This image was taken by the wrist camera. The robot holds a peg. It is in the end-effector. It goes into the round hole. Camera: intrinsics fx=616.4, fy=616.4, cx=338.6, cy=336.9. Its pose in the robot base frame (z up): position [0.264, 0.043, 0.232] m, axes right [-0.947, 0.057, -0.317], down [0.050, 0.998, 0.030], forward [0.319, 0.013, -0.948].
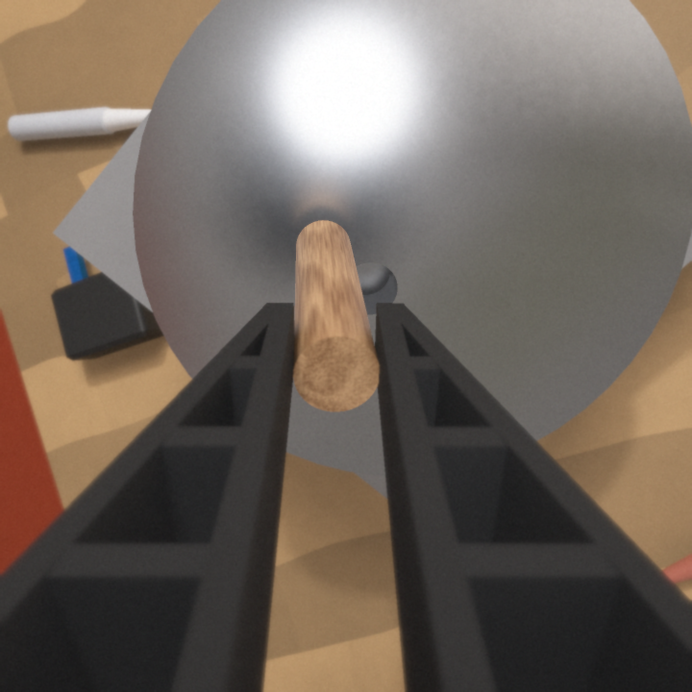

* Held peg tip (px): [323, 247]
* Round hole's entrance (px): [370, 289]
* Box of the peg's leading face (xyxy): [296, 220, 350, 272]
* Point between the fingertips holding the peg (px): [335, 329]
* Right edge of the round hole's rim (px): [397, 284]
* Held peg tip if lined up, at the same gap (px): [373, 300]
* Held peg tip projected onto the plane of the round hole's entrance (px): [323, 238]
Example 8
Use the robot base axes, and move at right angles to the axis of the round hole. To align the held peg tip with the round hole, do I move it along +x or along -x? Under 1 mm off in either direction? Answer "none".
-x
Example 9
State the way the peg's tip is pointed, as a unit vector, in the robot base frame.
[0.32, -0.44, -0.84]
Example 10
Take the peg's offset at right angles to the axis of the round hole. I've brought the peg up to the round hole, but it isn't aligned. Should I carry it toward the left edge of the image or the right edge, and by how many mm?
The right edge, 8.7 mm
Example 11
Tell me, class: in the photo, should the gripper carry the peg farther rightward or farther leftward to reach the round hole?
It should carry it farther rightward.
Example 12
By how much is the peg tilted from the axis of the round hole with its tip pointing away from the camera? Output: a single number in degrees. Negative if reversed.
-4
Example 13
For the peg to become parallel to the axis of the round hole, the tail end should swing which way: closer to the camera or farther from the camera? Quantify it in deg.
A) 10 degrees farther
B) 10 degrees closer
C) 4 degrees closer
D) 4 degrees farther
C
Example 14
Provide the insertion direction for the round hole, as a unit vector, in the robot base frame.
[0.31, -0.37, -0.87]
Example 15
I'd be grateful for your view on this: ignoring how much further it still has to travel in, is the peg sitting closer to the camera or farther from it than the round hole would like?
closer
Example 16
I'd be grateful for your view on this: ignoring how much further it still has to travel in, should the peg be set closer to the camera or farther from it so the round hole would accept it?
farther
